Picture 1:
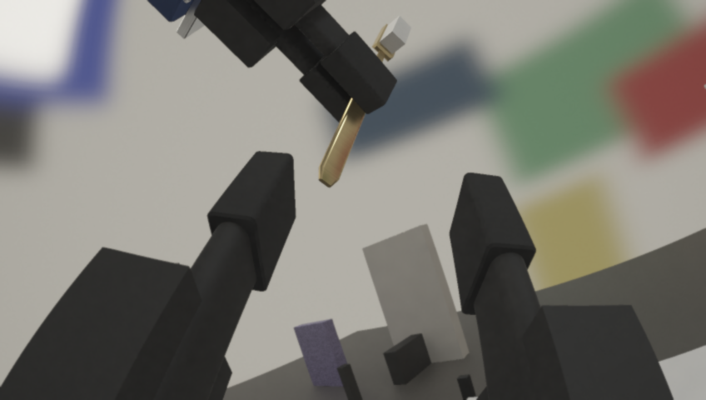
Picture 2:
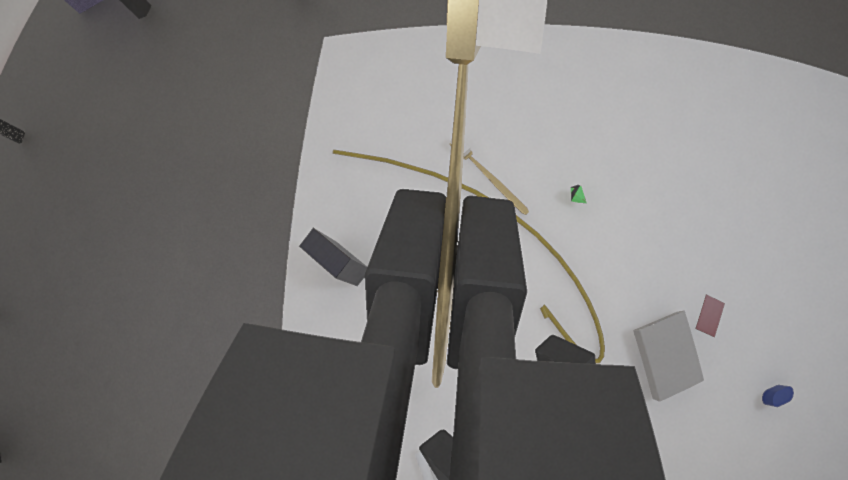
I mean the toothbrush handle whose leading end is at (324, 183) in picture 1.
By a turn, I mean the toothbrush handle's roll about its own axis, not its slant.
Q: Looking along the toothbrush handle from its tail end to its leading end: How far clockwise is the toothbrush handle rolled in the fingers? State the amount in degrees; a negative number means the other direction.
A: 5

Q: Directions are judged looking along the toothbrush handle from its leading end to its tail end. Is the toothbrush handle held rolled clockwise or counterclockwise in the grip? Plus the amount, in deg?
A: 5° counterclockwise
